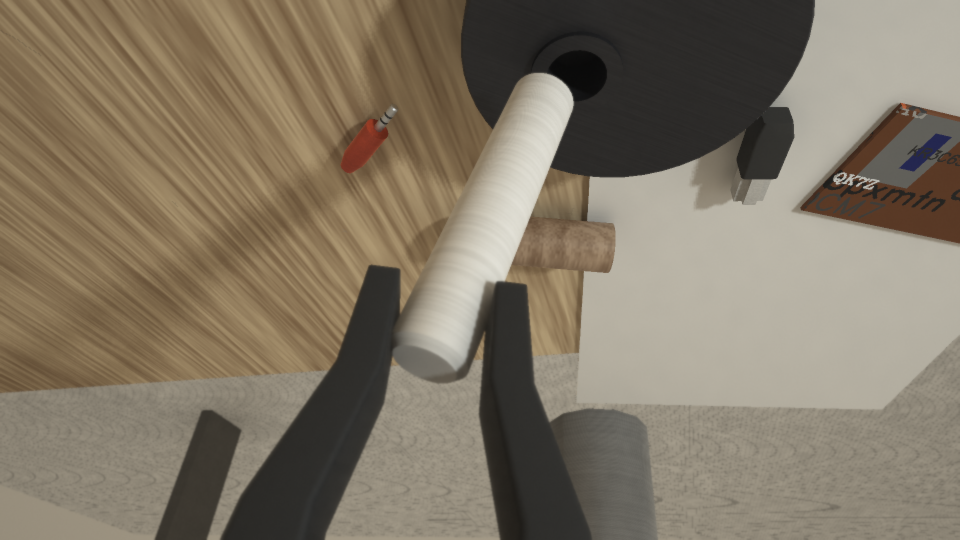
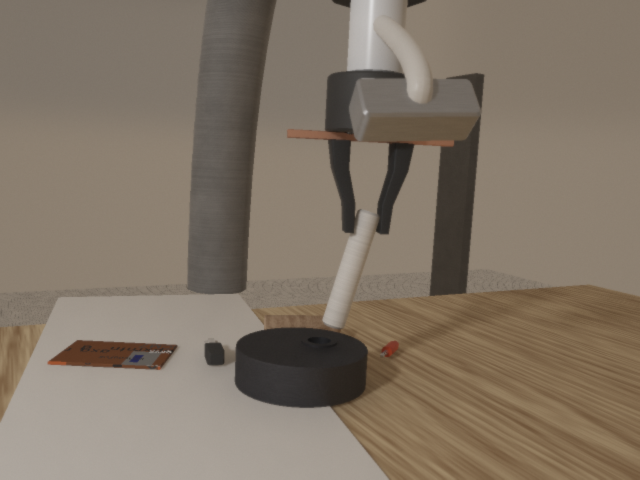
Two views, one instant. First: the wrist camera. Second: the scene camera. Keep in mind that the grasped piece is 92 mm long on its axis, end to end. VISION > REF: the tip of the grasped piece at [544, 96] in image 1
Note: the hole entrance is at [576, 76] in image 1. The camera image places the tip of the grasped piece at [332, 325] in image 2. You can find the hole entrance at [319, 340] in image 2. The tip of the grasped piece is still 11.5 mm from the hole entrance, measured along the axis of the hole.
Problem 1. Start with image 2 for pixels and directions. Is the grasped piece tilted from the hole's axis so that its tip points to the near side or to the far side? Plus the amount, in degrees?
3° to the near side

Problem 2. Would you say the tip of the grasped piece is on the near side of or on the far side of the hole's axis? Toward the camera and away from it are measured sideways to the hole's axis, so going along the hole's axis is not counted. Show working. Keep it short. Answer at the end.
Image 2: tip at [332, 325], hole at [319, 340]
Image 1: tip at [544, 96], hole at [576, 76]
Let g be the gap along the axis, d the offset away from image 2's camera, and s the offset to the right in image 2
s ≈ 9.6 mm
In image 2 it looks 11.3 mm out along the axis: 0.96 g + 0.29 d = 11.3
In image 1 it looks 4.5 mm out along the axis: 0.58 g + 0.75 d - 0.31 s = 4.5
Solving: g = 11.4 mm, d = 1.1 mm
=> Far side

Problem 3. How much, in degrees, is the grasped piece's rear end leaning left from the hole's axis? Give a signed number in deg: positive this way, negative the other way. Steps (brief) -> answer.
Tip at [332, 325]
50 mm back along its center line: [352, 264]
If it were straight, that would be at [336, 261]
The difference has a component of 16.7 px right
At about 1.32 px/mm, that's 16.7 / 1.32 = 12.7 mm
Its rear end leans asin(12.7 / 50) = 15° that way, so its tip points left
=> -15
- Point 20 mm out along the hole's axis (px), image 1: [578, 120]
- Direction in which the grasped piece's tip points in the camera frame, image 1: [0.33, -0.76, 0.57]
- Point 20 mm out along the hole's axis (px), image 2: [320, 314]
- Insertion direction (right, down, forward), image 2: [-0.05, 0.99, 0.13]
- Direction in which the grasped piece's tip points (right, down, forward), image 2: [-0.30, 0.95, 0.07]
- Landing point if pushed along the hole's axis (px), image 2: [331, 340]
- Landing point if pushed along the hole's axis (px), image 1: [545, 72]

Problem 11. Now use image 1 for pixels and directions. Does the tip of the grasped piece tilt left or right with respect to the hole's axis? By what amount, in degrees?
15° right

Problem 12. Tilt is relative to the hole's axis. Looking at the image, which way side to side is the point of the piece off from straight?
Right

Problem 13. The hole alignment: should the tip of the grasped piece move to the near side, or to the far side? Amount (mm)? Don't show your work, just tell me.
2.3 mm to the far side

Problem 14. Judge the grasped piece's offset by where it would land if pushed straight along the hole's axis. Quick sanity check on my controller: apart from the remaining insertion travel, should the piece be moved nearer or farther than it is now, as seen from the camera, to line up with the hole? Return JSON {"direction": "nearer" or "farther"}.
{"direction": "farther"}
